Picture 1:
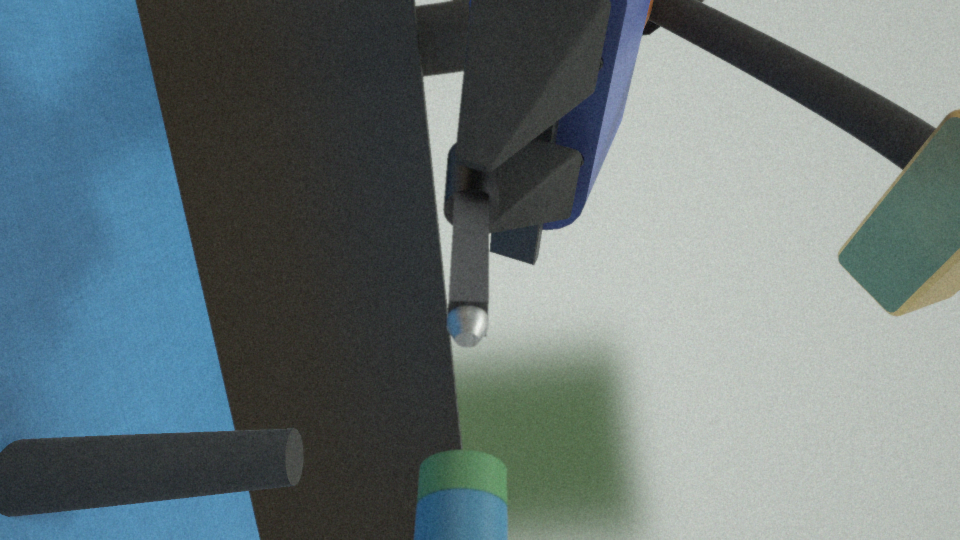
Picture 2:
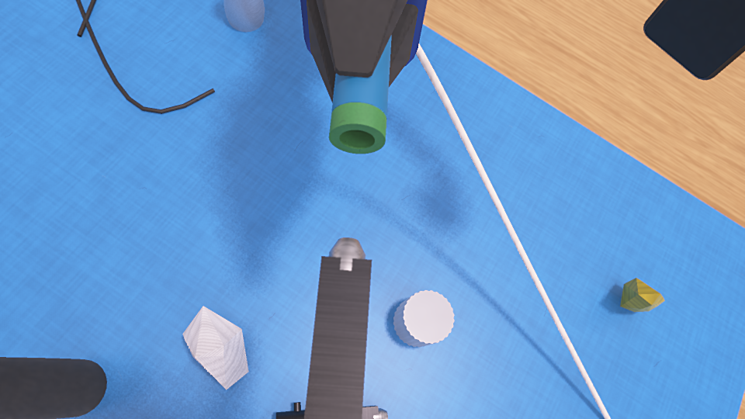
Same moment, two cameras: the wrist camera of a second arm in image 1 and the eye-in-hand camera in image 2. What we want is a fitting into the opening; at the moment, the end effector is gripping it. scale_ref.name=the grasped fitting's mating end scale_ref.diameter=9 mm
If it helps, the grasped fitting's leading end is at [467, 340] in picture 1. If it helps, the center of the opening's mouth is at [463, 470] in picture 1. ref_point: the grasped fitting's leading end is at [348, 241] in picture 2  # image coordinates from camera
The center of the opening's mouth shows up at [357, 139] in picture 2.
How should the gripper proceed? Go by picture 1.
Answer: It's lined up and straight, so guide it straight in.
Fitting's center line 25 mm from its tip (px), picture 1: [469, 256]
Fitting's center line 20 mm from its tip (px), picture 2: [341, 322]
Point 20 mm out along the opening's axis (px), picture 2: [351, 206]
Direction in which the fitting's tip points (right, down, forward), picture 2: [0.06, -0.92, 0.40]
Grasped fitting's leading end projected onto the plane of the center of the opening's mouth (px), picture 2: [357, 139]
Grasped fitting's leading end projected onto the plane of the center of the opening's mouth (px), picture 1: [463, 470]
